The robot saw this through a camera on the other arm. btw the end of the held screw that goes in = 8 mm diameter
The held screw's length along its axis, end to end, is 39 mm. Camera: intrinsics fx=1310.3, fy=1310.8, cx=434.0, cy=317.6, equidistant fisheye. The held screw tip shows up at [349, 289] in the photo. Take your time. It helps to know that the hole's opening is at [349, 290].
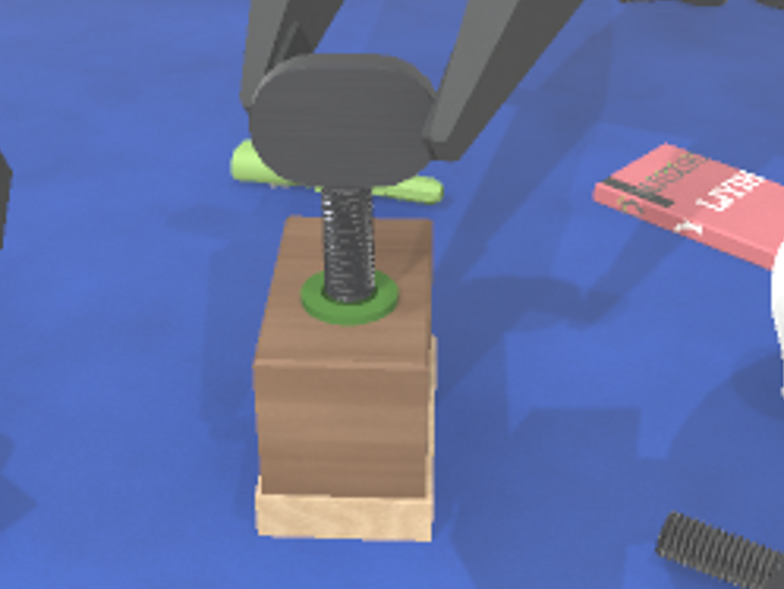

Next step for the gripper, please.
It's lined up and straight, so slide it straight in.
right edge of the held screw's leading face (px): [374, 288]
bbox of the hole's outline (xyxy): [320, 276, 378, 306]
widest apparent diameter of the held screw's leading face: 49 px
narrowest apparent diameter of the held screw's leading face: 25 px
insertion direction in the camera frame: [-0.02, 0.84, 0.54]
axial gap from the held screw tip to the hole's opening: 0.2 mm
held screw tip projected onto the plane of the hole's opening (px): [349, 290]
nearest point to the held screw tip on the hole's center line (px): [349, 289]
